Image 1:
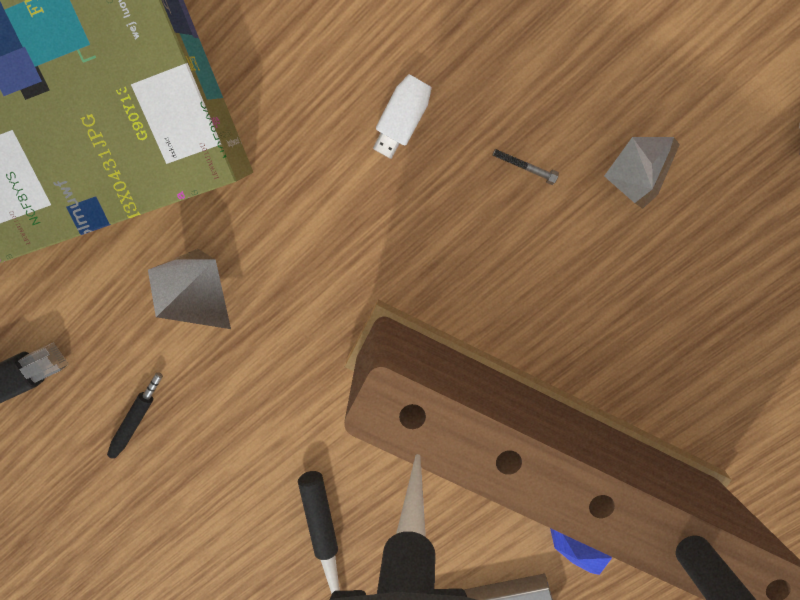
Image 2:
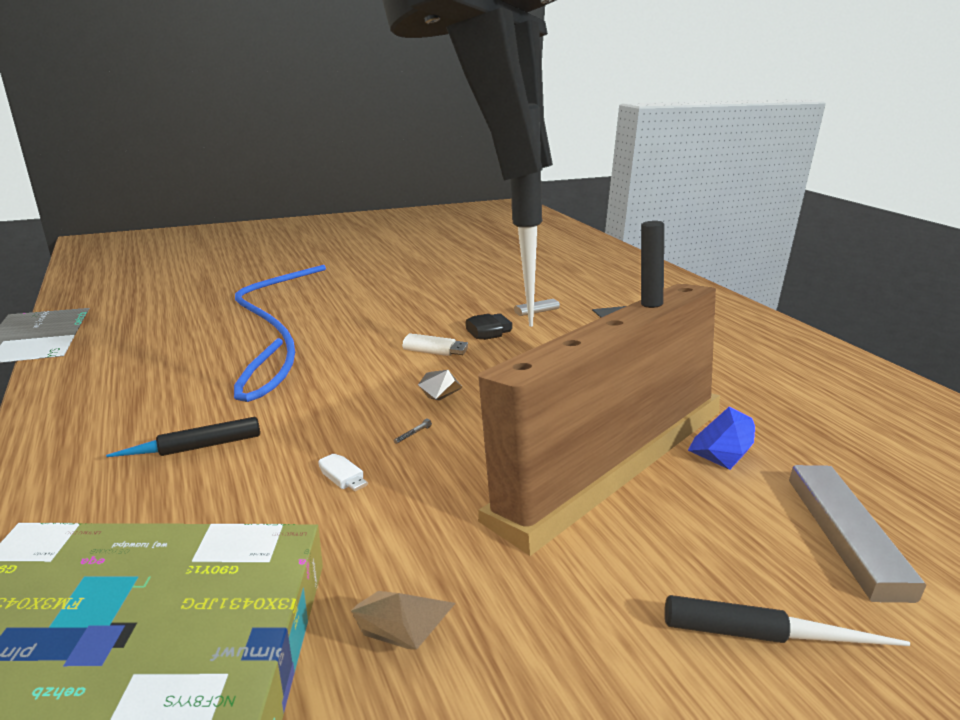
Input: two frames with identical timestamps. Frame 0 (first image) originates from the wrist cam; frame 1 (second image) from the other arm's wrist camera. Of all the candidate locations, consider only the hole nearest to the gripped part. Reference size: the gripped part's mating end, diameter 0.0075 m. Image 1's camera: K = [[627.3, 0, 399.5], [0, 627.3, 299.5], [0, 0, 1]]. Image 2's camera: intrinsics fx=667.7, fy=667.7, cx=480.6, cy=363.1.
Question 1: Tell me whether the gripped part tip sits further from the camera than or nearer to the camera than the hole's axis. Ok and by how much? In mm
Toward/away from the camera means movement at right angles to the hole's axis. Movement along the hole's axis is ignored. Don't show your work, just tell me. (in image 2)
nearer, 0.2 mm
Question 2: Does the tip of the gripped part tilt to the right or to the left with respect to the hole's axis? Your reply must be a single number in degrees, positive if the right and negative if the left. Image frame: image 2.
-1
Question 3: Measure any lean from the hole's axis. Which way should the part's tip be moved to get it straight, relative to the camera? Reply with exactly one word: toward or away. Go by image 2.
toward
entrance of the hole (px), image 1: (412, 416)
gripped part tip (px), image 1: (417, 456)
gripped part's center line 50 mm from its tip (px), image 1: (407, 575)
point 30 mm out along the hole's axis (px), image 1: (415, 461)
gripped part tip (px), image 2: (531, 325)
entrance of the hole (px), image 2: (522, 366)
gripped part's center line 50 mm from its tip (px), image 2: (526, 204)
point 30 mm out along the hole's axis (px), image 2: (517, 297)
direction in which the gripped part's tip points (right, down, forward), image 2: [0.07, 0.90, 0.44]
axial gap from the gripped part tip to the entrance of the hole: 17.8 mm
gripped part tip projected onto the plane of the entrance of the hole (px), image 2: (533, 366)
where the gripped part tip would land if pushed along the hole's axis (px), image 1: (415, 430)
